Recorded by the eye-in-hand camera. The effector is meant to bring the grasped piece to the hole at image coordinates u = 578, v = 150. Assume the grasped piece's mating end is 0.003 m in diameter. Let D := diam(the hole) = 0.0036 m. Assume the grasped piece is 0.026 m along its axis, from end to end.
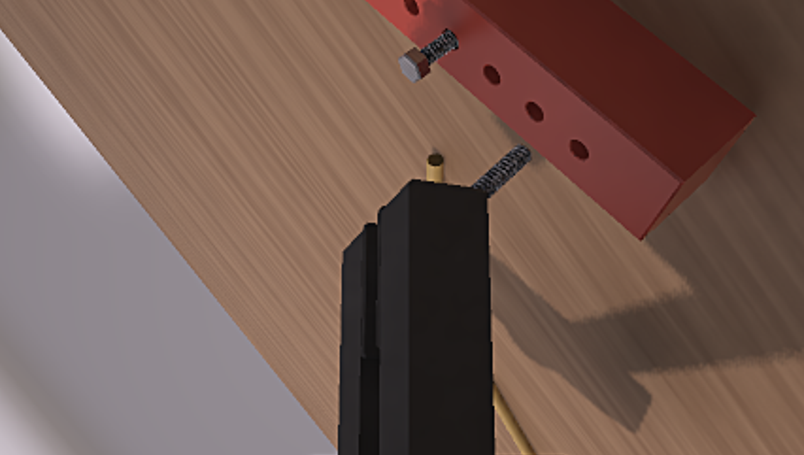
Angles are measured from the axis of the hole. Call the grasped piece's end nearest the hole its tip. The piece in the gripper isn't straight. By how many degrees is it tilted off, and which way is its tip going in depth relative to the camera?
5.0°, tip away from the camera
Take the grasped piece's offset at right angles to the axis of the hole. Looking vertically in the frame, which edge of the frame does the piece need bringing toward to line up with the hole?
The bottom edge
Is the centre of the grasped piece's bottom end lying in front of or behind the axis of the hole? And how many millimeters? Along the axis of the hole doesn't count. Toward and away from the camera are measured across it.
In front, 9.5 mm
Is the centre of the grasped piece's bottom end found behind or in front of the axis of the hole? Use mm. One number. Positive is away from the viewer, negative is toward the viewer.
-9.5
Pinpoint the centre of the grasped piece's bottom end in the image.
(524, 152)
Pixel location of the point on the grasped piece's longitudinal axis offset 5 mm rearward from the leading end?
(501, 172)
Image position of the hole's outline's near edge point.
(584, 146)
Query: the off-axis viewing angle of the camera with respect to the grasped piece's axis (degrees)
53.0°
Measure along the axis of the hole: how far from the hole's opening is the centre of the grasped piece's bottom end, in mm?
13.8 mm
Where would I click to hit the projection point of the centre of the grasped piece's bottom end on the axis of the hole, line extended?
(518, 200)
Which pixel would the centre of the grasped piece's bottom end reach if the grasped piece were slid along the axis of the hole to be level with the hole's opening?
(588, 100)
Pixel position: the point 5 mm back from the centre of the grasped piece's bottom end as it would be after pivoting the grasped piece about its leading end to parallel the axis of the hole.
(499, 172)
